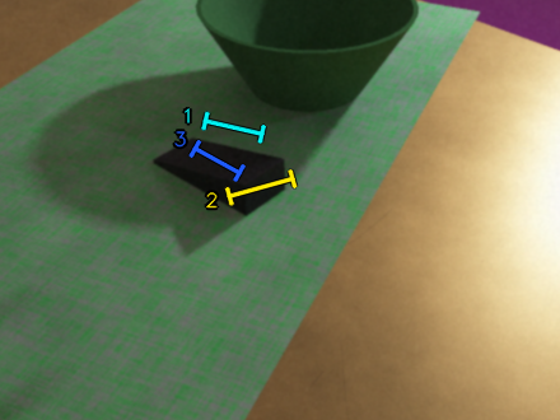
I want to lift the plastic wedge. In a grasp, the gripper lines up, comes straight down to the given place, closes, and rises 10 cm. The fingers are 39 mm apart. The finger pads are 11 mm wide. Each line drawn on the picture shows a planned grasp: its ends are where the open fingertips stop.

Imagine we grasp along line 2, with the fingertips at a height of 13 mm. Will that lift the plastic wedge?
No
